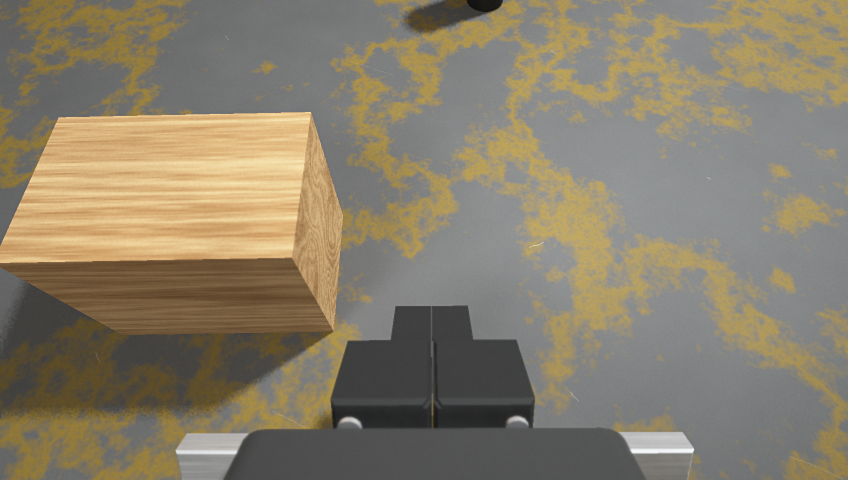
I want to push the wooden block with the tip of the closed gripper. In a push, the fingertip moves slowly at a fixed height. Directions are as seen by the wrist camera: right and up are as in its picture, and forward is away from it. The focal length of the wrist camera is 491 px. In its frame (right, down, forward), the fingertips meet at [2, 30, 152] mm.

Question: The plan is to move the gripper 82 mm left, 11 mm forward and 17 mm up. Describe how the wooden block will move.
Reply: It slides along with almost no turn.

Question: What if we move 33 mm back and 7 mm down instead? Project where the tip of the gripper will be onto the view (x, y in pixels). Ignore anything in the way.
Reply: [434, 391]

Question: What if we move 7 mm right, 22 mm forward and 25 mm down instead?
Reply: [449, 395]

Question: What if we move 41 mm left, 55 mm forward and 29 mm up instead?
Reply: [333, 241]

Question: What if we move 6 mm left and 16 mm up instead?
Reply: [413, 285]

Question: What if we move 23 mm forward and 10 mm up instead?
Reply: [430, 297]

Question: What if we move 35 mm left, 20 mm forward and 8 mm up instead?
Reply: [330, 302]
